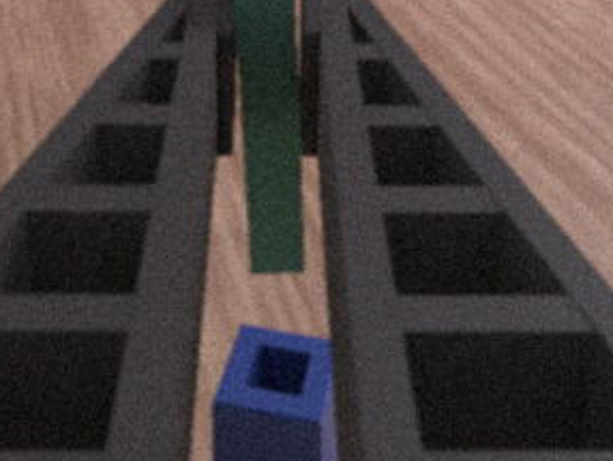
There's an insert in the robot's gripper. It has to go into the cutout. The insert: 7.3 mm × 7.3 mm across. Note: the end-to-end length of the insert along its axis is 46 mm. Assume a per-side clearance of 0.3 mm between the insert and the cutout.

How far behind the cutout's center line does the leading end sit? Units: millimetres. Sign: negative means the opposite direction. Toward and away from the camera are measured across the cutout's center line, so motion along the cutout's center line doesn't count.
-0.5
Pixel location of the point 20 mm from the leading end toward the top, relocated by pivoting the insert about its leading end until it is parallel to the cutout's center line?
(279, 124)
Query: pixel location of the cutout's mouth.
(279, 369)
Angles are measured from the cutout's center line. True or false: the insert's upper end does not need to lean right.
false
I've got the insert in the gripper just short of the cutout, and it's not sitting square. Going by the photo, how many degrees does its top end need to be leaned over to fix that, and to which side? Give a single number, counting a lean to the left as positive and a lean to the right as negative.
-3°
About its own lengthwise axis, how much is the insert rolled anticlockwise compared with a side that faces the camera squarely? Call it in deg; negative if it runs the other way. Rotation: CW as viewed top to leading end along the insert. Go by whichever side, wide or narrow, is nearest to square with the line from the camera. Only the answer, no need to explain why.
-2
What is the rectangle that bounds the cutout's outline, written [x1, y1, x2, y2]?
[244, 343, 312, 397]
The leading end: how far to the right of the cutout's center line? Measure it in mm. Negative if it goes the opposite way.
-0.4
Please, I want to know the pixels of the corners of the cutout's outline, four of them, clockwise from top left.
(258, 343), (312, 353), (300, 397), (244, 386)
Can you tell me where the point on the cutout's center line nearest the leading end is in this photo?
(280, 252)
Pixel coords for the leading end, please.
(277, 254)
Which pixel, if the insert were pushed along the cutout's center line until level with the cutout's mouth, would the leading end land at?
(276, 372)
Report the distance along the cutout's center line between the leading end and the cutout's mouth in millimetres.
19.8 mm
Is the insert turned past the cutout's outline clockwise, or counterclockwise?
counterclockwise
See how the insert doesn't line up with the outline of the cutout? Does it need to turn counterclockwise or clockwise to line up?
clockwise
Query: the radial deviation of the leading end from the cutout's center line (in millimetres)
0.6
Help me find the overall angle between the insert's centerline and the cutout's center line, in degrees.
3
